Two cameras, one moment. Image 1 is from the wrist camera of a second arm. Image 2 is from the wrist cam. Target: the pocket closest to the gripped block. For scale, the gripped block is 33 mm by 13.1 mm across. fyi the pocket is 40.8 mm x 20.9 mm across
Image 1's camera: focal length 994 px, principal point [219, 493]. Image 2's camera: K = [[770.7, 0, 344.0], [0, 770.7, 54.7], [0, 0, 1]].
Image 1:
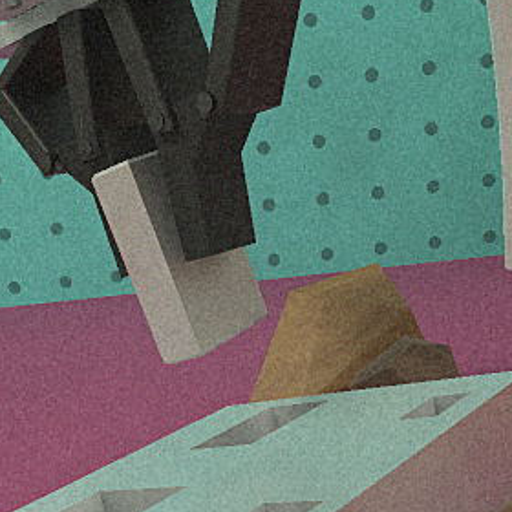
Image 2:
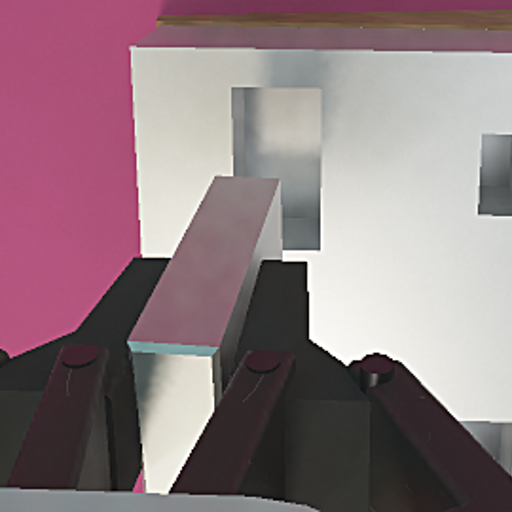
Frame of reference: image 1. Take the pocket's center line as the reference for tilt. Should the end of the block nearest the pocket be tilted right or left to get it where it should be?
left
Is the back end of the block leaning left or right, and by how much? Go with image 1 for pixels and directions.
Left, 6°
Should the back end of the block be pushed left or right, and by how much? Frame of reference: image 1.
Right, 6°
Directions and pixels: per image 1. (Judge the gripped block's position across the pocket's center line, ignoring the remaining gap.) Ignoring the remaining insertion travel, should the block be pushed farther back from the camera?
Yes.
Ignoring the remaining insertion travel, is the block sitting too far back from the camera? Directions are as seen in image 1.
No.
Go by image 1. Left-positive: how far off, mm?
5.6 mm
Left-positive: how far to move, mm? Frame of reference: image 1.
-5.6 mm
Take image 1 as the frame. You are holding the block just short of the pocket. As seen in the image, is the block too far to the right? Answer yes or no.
No
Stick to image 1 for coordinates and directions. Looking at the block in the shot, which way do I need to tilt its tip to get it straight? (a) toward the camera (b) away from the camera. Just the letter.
a
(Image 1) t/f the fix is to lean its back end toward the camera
false
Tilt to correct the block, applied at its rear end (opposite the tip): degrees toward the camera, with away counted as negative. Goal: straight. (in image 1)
-3°
